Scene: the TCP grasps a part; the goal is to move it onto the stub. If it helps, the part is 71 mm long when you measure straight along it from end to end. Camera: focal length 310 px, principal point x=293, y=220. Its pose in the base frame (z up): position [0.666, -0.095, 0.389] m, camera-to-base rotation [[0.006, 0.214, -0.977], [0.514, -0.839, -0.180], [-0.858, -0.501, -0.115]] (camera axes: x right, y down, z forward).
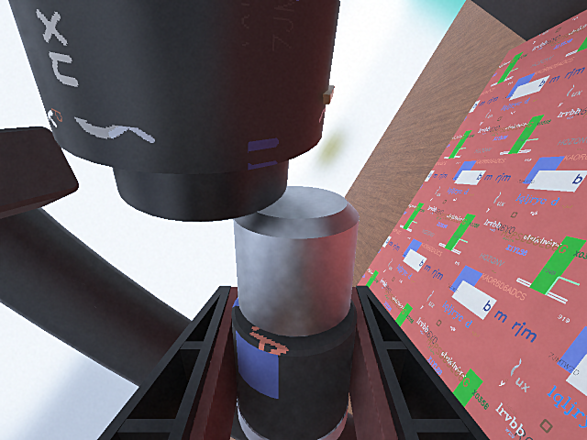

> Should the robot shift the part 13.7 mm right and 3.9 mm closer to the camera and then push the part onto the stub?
Not yet. Swing the part's rear end 3 degrees left and 11 degrees farther from the camera, pivoting on its leading end. Then make that move, and slide it straight on.

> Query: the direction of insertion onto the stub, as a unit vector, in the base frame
[-0.17, -0.85, -0.50]

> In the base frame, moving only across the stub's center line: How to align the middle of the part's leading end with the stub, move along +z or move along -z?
-z

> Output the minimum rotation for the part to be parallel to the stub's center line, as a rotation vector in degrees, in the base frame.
[4, -6, 9]

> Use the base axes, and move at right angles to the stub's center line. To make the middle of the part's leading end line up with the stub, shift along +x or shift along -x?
+x
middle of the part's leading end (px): x=207, y=179
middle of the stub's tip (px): x=296, y=199
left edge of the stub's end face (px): x=245, y=201
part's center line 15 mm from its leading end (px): x=200, y=77
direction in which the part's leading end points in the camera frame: [-0.09, 0.84, 0.54]
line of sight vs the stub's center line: 72 degrees
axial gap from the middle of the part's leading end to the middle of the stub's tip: 2.6 mm
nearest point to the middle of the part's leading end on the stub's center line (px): x=296, y=184
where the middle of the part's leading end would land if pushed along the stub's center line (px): x=209, y=194
